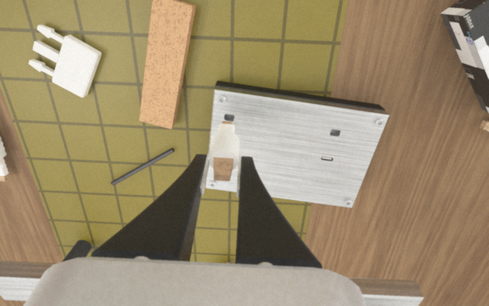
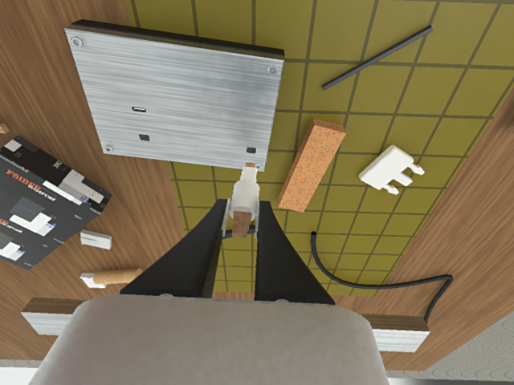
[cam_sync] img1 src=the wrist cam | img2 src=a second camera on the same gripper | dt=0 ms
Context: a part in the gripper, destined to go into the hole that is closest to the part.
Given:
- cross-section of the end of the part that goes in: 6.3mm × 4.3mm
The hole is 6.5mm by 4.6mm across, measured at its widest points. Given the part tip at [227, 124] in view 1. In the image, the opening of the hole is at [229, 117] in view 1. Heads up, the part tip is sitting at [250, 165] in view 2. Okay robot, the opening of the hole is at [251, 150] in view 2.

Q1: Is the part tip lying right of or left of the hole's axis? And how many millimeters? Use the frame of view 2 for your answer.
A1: 0.3 mm right
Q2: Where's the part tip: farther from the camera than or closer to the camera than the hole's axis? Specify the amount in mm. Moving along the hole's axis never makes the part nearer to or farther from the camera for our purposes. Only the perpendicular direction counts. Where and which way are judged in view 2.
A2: 1.6 mm farther
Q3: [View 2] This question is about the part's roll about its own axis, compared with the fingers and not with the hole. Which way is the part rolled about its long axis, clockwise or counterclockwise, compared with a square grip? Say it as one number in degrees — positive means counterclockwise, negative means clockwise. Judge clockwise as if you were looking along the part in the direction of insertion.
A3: -2.2
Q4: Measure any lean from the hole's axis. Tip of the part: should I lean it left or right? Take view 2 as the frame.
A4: Left.
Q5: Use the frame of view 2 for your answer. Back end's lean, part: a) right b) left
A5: b
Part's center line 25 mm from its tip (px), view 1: [225, 142]
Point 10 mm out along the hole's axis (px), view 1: [227, 123]
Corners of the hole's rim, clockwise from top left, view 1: [224, 113], [234, 115], [233, 121], [224, 120]
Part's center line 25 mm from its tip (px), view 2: [246, 190]
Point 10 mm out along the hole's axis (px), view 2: [250, 159]
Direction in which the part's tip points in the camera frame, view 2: [0.07, -0.67, 0.74]
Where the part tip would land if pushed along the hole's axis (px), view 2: [251, 152]
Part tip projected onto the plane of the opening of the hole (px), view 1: [229, 115]
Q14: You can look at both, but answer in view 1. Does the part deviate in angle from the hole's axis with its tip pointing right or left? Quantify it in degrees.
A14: 2.9 degrees left
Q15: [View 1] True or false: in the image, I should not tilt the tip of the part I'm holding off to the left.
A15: True
